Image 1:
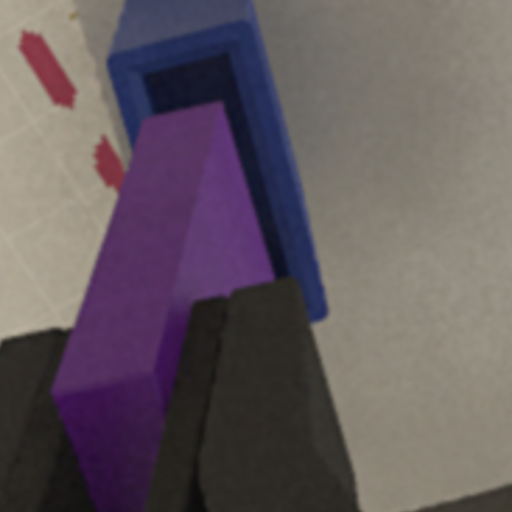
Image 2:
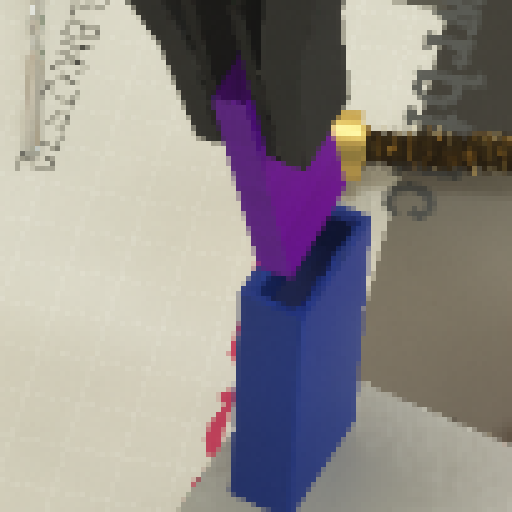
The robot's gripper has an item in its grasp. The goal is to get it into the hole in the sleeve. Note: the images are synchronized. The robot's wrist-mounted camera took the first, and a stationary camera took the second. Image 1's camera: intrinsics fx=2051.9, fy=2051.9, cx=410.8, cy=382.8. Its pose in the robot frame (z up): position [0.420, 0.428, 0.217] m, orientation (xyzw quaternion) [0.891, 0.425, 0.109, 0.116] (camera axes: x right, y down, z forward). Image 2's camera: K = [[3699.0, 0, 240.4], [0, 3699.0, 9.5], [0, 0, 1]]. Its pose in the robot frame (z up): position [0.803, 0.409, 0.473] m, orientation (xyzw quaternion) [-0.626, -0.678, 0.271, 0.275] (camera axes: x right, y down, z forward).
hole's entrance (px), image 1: [220, 190]
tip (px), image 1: [219, 225]
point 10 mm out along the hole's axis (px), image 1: [221, 221]
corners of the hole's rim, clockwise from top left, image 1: [140, 77], [228, 53], [296, 299], [211, 322]
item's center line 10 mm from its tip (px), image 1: [205, 288]
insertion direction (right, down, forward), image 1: [-0.10, -0.30, 0.95]
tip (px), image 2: [303, 228]
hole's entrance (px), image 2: [306, 254]
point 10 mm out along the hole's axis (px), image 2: [309, 208]
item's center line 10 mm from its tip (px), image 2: [292, 185]
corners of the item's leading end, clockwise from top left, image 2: [313, 177], [346, 187], [292, 279], [258, 269]
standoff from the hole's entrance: 6.6 mm
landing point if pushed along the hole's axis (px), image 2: [301, 258]
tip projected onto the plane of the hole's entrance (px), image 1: [218, 205]
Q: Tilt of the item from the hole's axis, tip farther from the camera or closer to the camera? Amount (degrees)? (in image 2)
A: 5° farther
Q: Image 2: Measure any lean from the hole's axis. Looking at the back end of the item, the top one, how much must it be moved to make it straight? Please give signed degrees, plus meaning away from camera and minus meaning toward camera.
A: +5°
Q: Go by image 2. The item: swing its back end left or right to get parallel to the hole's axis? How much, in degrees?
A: 11° right
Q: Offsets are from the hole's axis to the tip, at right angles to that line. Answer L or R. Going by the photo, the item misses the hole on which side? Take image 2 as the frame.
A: L
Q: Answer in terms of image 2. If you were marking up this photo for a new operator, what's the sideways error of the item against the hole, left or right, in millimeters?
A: Left, 0.8 mm
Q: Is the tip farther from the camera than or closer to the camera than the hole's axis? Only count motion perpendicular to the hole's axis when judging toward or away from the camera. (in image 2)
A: closer
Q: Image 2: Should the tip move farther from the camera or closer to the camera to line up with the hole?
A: farther
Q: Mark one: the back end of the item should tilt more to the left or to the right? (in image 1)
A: right
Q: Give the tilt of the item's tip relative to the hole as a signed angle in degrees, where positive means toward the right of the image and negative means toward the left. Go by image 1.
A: +6°
